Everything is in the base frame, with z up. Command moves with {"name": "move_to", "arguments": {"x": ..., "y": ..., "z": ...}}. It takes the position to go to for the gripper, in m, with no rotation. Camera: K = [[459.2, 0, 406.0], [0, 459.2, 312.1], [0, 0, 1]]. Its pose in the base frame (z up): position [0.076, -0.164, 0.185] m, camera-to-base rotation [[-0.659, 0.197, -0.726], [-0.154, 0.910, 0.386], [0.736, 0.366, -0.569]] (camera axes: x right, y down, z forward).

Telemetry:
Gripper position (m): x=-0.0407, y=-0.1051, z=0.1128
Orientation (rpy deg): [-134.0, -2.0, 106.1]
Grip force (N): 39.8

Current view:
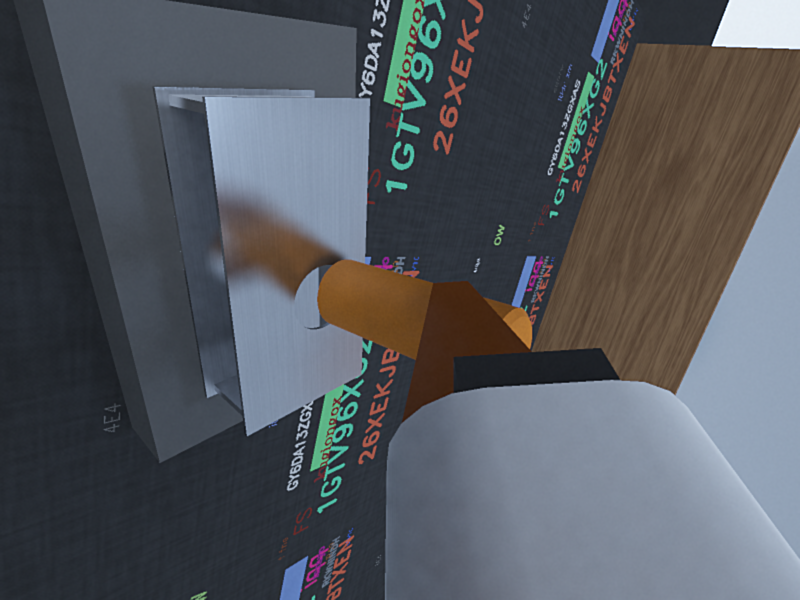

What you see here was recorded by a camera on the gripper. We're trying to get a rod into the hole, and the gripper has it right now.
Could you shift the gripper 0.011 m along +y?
{"name": "move_to", "arguments": {"x": -0.0407, "y": -0.0941, "z": 0.1128}}
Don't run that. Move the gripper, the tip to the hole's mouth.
{"name": "move_to", "arguments": {"x": -0.0351, "y": -0.1024, "z": 0.1097}}
